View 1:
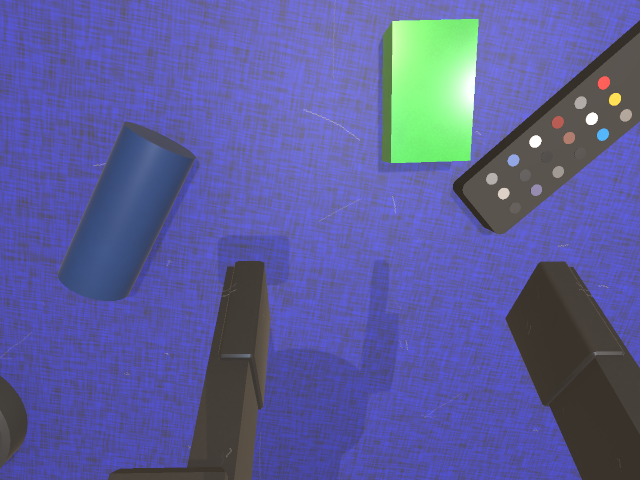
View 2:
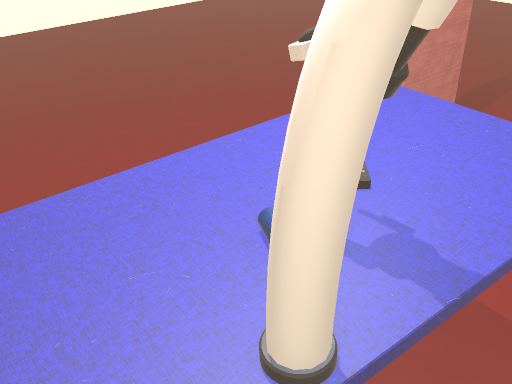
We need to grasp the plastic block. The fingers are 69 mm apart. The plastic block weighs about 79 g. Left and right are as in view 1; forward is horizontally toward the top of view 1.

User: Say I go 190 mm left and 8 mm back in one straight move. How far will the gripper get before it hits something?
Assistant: All the way
